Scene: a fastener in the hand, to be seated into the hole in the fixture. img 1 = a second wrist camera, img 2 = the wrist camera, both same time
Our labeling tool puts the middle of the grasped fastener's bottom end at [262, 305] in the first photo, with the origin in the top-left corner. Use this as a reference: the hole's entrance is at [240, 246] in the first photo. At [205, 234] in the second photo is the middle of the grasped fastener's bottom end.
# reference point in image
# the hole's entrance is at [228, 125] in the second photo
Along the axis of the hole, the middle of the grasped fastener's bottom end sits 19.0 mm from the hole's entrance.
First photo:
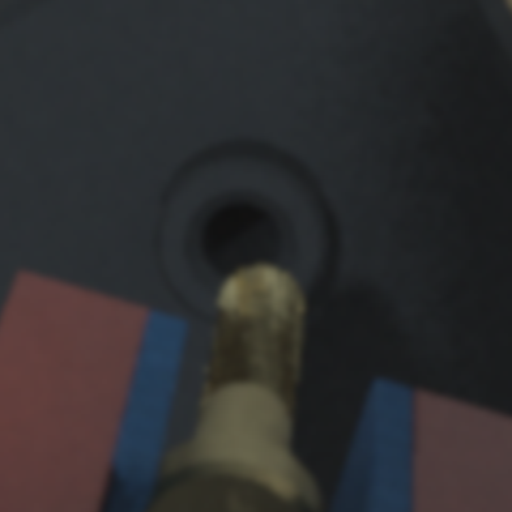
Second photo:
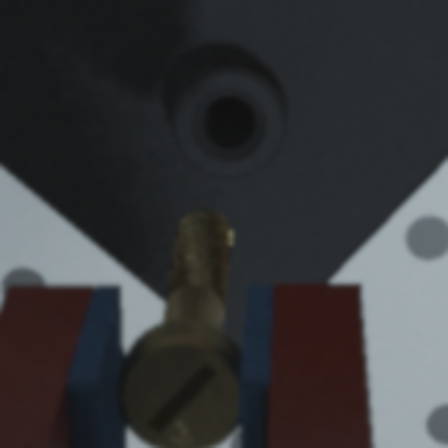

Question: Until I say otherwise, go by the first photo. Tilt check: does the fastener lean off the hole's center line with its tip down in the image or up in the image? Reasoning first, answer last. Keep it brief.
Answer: Tip at [262, 305]
20 mm back along its center line: [240, 451]
If it were straight, that would be at [244, 439]
The difference has a component of 12.7 px down in the image
At about 23.21 px/mm, that's 12.7 / 23.21 = 0.5 mm
Its rear end leans asin(0.5 / 20) = 1° that way, so its tip points up in the image
Answer: Up
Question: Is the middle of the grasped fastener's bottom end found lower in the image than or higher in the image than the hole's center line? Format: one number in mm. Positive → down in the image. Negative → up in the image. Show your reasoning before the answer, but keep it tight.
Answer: Tip at [262, 305], hole at [240, 246]
Gap along the axis ≈ 19.0 mm
Pushed straight in, it lands at [276, 206]
Its miss has a component of 40.4 px up in the image
Scale that way ≈ 18.67 px/mm
Offset = 40.4 / 18.67 = 2.2 mm
Answer: -2.2
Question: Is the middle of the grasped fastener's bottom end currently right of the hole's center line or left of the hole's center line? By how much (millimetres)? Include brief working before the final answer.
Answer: Tip at [262, 305], hole at [240, 246]
Gap along the axis ≈ 19.0 mm
Pushed straight in, it lands at [276, 206]
Its miss has a component of 35.6 px right
Scale that way ≈ 19.03 px/mm
Offset = 35.6 / 19.03 = 1.9 mm
Answer: 1.9 mm right
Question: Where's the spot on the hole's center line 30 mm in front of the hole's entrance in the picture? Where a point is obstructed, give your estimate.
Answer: [210, 421]
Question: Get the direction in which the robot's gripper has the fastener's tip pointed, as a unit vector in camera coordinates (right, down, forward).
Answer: [0.05, -0.42, 0.91]
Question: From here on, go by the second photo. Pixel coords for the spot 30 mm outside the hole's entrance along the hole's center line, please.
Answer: [214, 251]
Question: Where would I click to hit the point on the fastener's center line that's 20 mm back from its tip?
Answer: [191, 329]
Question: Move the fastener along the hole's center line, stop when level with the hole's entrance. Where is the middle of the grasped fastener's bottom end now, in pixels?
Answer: [214, 157]
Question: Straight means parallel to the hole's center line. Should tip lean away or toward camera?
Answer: toward
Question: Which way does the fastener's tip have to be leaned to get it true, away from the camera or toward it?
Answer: Toward
